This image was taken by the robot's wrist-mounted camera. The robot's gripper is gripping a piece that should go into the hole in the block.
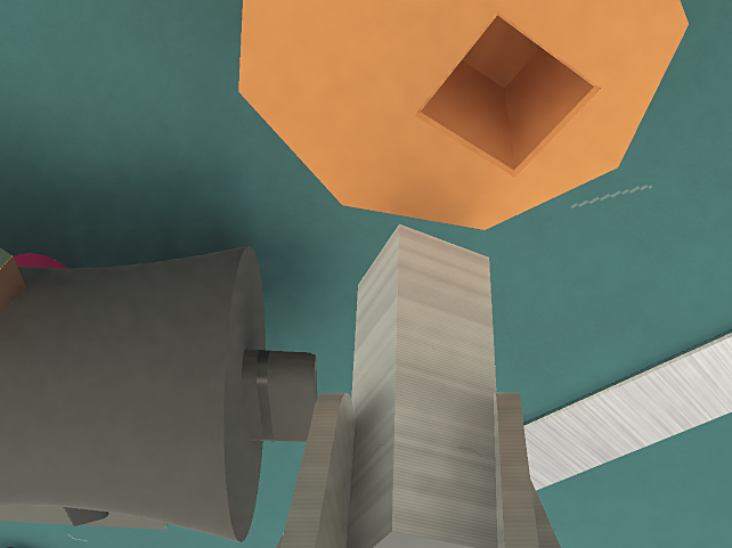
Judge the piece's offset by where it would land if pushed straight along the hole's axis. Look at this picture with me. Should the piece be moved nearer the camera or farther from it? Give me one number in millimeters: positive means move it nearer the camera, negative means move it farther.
+21.6 mm
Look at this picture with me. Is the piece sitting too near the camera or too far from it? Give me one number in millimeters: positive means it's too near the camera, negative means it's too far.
-21.6 mm
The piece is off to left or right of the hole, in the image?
Left
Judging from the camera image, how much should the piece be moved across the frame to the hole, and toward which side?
13.1 mm toward the right
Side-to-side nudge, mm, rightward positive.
13.1 mm
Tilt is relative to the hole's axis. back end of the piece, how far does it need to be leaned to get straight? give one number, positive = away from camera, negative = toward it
-4°
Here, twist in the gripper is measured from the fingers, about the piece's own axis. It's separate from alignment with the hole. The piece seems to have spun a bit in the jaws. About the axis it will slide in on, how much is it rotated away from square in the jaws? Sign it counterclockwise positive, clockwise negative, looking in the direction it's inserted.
-29°
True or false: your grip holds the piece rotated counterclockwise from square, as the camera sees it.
False
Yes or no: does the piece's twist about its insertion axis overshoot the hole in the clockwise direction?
No
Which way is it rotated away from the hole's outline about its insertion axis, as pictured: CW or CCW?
CCW
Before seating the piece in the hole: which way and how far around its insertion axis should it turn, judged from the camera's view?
clockwise 8°
